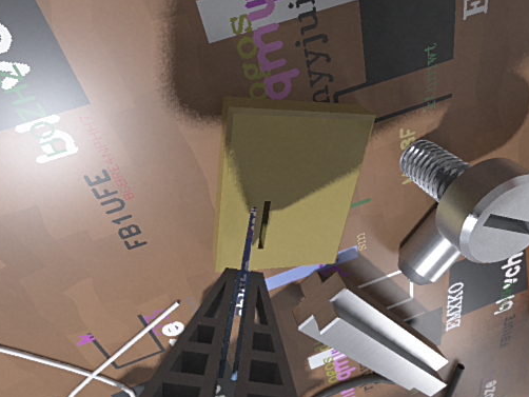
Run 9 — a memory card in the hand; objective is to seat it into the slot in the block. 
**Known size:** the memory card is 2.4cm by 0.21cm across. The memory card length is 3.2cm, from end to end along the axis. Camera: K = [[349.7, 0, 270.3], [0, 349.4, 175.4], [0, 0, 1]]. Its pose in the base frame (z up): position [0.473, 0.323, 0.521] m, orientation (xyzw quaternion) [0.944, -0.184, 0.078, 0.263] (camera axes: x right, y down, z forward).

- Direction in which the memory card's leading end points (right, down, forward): [0.04, -0.43, 0.90]
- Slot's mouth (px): (264, 226)
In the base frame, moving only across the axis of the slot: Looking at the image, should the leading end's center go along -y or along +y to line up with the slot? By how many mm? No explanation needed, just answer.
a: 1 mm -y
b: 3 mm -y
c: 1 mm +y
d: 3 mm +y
b
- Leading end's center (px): (250, 231)
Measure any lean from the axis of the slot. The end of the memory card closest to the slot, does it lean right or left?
It leans right.
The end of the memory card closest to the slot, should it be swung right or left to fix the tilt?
It should be swung left.
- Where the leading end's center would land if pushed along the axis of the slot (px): (248, 226)
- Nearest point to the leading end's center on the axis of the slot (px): (266, 231)
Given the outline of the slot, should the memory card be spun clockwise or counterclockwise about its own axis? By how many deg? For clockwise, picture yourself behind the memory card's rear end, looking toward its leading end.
Counterclockwise, 0.5°
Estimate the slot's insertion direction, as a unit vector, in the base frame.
[0.00, 0.00, -1.00]
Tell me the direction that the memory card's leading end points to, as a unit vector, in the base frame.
[0.25, -0.14, -0.96]
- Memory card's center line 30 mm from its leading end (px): (242, 284)
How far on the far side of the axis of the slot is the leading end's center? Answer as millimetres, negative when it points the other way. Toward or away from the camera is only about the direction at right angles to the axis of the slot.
-3
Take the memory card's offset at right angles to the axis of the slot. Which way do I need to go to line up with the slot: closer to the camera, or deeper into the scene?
Deeper into the scene.
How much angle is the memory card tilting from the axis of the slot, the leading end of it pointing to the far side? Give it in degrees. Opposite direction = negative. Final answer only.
7.4
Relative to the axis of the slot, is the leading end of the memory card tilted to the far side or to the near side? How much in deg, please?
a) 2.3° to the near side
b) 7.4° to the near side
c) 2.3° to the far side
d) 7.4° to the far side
d
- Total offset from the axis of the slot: 7 mm
